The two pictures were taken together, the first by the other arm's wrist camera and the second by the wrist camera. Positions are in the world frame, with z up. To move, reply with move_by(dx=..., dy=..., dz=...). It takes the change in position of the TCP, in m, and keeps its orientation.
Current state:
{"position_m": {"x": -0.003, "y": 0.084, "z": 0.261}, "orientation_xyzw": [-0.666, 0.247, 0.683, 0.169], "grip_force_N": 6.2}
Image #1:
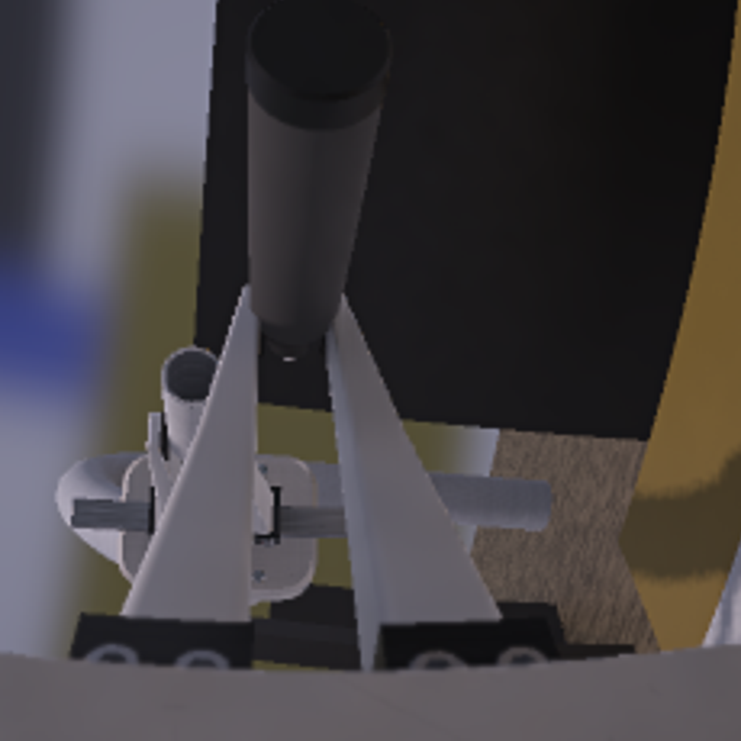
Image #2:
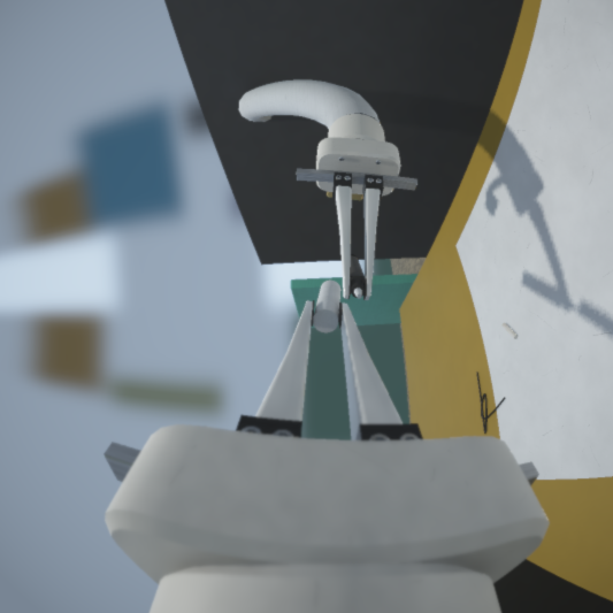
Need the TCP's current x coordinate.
-0.003 m
